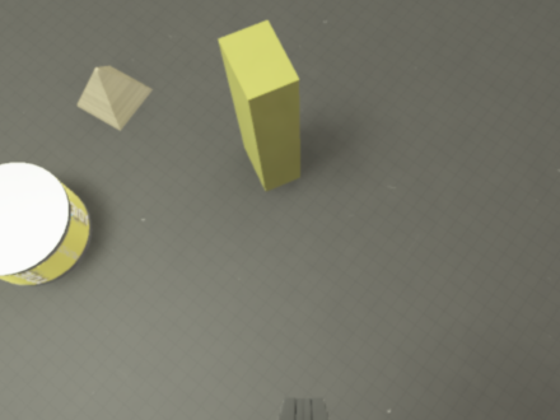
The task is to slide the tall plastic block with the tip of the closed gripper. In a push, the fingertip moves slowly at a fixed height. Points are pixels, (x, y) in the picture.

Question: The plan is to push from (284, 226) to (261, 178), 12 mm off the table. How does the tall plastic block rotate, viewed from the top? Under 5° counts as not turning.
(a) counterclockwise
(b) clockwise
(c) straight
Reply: b
